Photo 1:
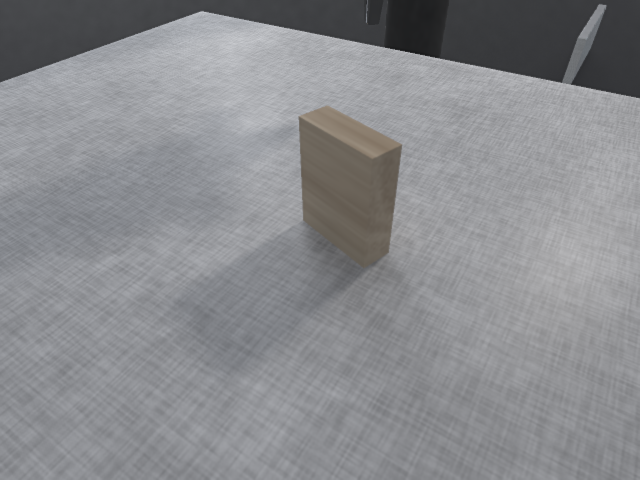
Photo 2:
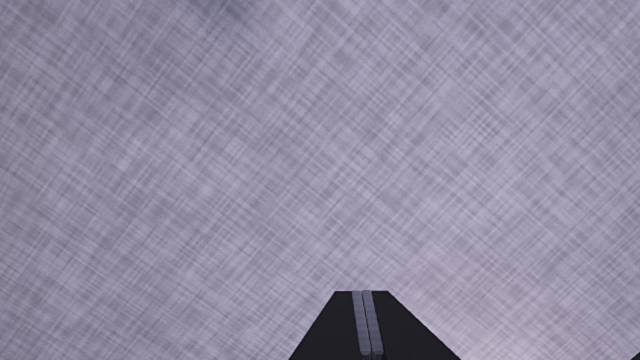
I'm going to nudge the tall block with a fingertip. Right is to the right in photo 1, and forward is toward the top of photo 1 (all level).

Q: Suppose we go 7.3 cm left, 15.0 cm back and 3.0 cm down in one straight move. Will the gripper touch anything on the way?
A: No
